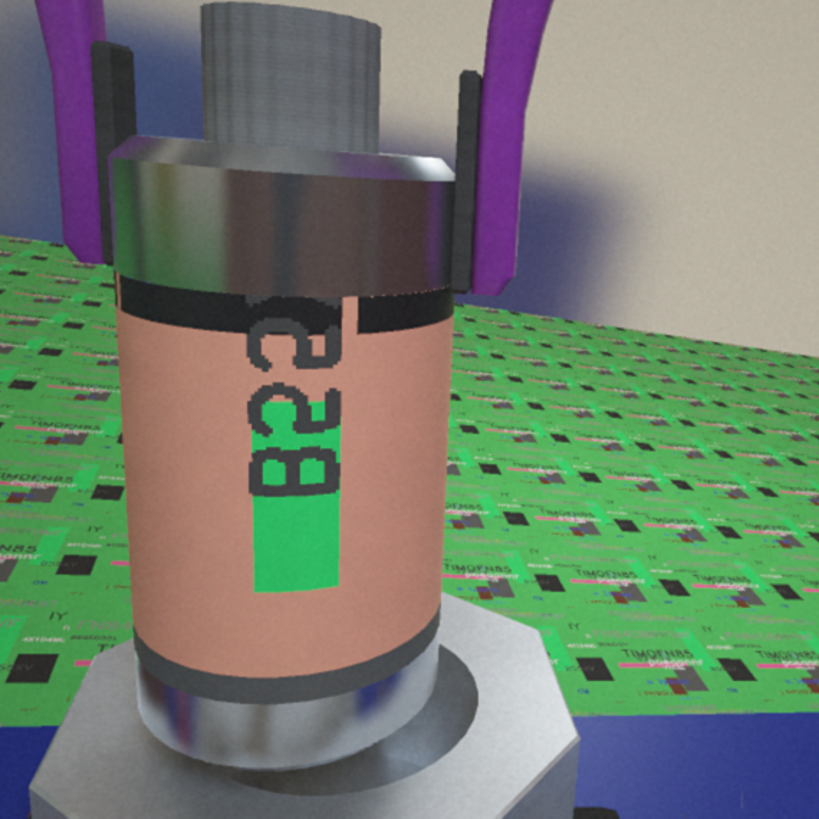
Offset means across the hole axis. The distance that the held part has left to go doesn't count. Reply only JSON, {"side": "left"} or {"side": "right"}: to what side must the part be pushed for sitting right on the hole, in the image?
{"side": "right"}

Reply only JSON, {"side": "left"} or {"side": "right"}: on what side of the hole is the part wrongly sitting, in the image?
{"side": "left"}

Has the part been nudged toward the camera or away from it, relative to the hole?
Toward it
